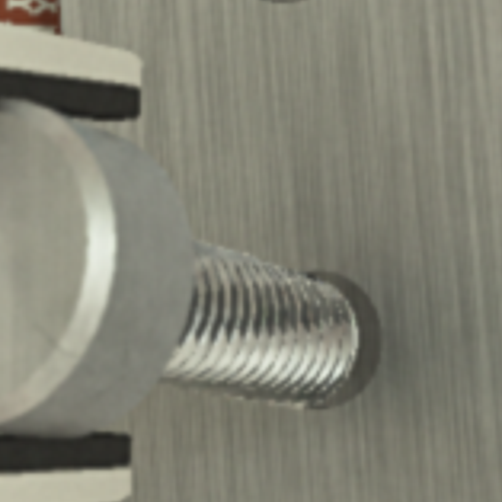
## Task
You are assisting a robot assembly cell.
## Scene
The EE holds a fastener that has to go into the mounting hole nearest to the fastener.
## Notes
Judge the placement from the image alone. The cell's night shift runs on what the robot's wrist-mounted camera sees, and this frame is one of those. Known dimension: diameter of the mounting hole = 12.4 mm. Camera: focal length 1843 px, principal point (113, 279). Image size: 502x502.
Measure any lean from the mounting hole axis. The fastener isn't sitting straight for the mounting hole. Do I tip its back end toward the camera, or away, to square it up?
Toward

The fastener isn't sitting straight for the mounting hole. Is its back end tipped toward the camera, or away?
Away

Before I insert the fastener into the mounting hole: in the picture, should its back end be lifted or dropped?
Dropped

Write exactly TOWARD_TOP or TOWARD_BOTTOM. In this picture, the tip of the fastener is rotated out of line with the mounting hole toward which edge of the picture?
TOWARD_BOTTOM

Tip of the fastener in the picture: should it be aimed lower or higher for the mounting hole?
higher
